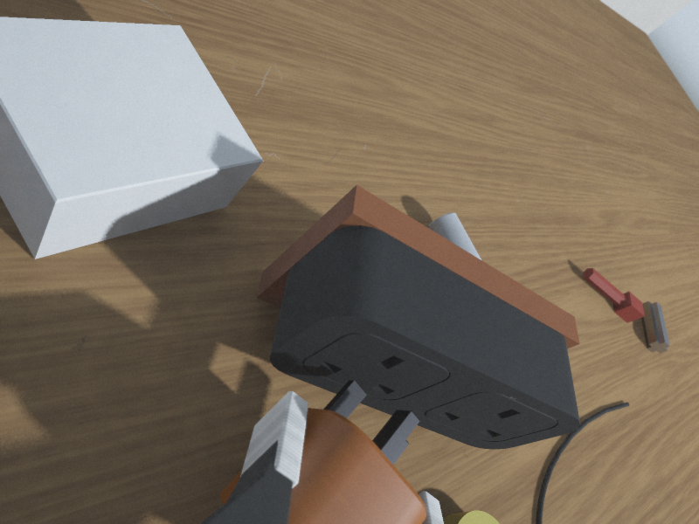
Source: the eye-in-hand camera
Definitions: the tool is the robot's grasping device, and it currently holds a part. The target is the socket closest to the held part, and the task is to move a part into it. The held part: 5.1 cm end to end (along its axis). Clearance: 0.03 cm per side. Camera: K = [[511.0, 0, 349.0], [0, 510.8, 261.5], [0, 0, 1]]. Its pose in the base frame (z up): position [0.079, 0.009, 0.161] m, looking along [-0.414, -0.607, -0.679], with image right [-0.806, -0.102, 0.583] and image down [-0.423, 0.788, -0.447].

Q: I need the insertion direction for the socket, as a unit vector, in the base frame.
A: [0.00, -1.00, 0.00]
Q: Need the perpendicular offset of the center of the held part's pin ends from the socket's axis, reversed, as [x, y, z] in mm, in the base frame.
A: [7.8, 0.0, -1.5]
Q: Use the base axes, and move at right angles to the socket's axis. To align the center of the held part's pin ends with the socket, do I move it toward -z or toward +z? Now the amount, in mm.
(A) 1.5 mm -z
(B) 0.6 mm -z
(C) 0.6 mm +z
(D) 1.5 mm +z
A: A
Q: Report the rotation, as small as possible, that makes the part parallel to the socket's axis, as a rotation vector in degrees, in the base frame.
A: [19, 0, 27]
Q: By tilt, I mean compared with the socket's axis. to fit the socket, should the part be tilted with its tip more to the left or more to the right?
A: left
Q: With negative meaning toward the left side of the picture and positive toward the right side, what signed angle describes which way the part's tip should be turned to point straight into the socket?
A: -33.6°
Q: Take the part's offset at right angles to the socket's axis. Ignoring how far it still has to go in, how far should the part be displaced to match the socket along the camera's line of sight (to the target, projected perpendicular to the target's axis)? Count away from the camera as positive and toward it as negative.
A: -3.6 mm
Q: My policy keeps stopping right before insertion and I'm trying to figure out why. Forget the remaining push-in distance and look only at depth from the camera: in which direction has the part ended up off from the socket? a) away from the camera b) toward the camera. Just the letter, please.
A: a
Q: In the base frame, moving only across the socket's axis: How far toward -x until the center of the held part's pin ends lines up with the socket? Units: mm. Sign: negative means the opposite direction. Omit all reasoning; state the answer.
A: -7.8
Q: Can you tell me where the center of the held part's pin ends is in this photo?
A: [395, 412]
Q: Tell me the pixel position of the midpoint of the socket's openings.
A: [375, 370]
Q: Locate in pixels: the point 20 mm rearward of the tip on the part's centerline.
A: [354, 464]
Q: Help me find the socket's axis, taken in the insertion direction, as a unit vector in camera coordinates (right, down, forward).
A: [0.10, -0.79, 0.61]
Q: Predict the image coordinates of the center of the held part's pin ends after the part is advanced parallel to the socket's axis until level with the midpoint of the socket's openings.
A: [397, 376]
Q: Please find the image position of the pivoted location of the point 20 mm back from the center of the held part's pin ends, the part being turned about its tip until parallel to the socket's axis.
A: [392, 480]
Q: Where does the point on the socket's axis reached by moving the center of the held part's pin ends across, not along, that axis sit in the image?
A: [372, 406]
